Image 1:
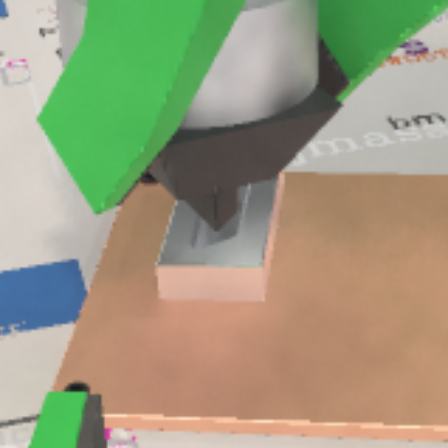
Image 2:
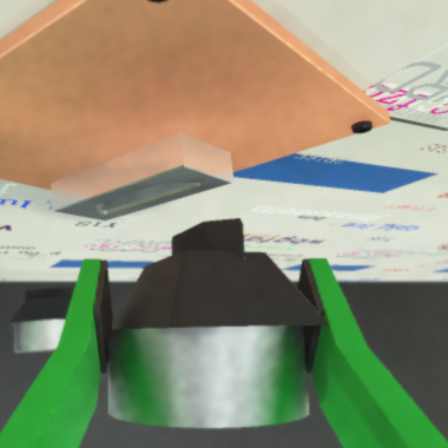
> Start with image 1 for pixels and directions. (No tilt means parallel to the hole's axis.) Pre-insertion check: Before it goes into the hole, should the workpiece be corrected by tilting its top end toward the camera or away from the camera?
Its top end should be tilted 4° toward the camera.

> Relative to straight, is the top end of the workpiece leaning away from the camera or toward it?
It leans 4 degrees away from the camera.

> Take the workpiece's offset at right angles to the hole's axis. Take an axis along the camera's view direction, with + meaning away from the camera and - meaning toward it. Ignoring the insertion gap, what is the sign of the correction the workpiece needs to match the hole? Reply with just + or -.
+

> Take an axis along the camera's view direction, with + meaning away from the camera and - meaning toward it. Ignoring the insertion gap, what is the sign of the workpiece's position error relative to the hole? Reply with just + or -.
-

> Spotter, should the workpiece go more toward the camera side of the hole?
No

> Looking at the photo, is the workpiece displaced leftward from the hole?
Yes

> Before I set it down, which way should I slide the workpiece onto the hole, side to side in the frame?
Right

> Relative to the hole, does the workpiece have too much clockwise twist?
No.

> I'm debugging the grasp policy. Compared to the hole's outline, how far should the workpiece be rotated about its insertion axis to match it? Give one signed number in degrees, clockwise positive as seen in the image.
32°

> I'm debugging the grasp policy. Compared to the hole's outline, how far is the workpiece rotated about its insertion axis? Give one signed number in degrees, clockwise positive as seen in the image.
-32°
